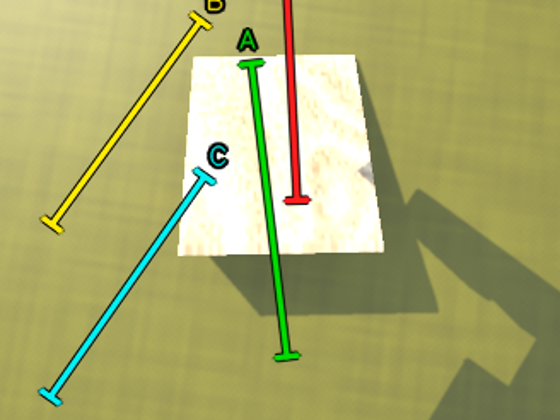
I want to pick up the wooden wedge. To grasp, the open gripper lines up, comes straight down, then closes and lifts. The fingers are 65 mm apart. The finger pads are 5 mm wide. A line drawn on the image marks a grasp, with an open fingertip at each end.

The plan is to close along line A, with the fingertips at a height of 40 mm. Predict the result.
The fingers miss it, and close on air.
